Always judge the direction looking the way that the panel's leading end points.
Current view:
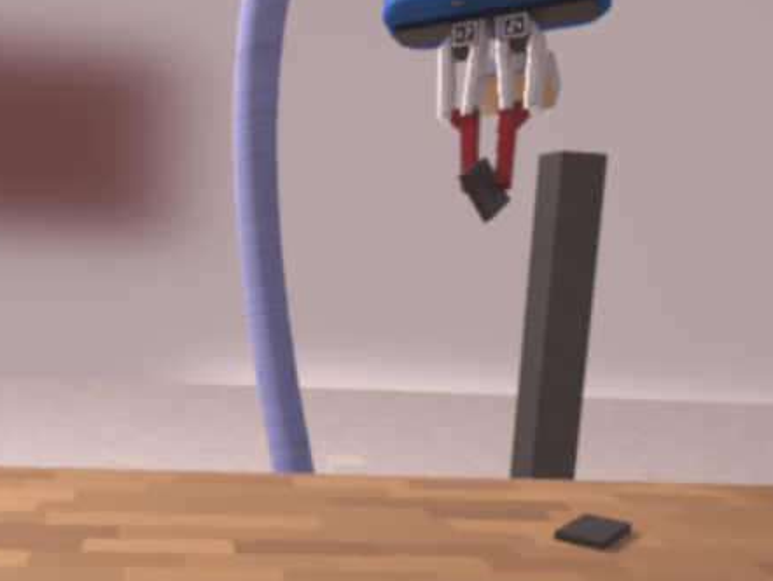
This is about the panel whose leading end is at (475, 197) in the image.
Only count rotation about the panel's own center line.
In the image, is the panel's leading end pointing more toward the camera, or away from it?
toward

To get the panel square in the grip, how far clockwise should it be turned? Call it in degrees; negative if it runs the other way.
-24
